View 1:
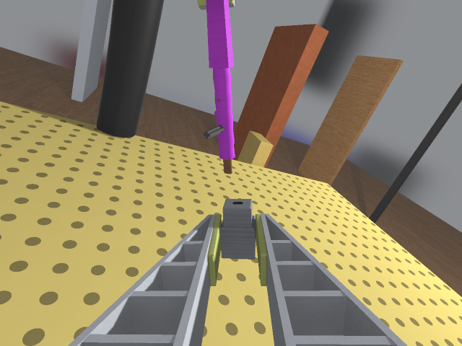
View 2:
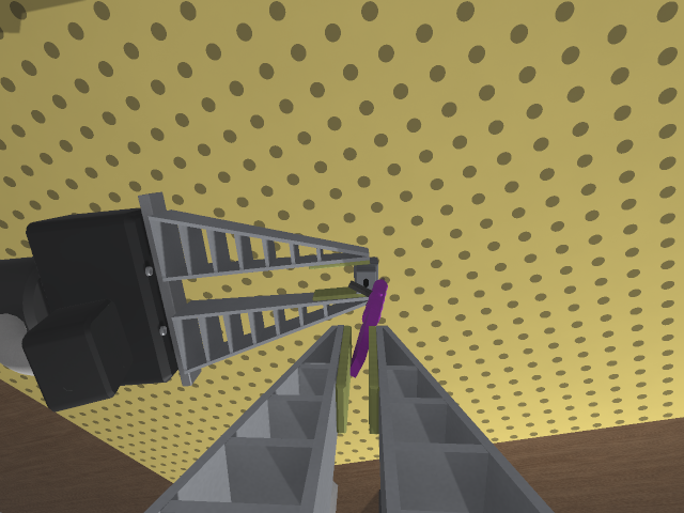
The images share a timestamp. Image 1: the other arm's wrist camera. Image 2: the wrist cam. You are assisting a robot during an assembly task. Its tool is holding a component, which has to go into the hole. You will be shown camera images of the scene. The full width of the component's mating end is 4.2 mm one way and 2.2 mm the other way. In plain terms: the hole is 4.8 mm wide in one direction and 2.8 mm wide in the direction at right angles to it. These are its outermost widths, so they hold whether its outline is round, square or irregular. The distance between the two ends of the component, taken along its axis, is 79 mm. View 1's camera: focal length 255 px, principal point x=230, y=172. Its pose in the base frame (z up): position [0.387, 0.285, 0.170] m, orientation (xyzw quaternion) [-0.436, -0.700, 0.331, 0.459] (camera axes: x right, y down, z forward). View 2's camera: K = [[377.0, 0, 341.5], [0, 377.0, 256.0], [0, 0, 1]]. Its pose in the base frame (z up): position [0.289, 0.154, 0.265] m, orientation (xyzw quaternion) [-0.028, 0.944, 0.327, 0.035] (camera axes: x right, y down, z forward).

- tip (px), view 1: x=228, y=172
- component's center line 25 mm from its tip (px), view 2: x=376, y=299
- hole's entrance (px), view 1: x=237, y=203
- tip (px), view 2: x=382, y=281
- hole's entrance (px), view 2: x=366, y=283
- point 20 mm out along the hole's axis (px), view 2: x=365, y=296
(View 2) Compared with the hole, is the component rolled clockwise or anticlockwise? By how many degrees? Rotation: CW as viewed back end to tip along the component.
Can't tell exactly from this view: somewhere between 52.0° clockwise and 21.0° clockwise. I'd look again from closer, or from another side.
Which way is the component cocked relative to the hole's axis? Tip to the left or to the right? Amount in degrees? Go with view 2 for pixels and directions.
7.5° right
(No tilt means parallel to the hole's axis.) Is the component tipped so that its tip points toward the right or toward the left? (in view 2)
Its tip points toward the right.
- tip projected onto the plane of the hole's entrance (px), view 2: x=381, y=274
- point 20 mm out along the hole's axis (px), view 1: x=236, y=159
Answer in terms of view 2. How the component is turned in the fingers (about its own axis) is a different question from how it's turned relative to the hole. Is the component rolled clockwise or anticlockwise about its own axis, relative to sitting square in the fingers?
clockwise
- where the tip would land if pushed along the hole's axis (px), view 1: x=229, y=196
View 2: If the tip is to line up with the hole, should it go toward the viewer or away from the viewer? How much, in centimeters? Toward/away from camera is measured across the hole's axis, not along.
0.4 cm away
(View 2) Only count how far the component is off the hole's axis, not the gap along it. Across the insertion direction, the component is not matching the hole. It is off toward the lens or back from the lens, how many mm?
Toward the lens, 4 mm.
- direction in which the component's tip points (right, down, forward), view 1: [0.05, 0.90, 0.43]
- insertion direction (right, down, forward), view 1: [0.04, 0.95, 0.31]
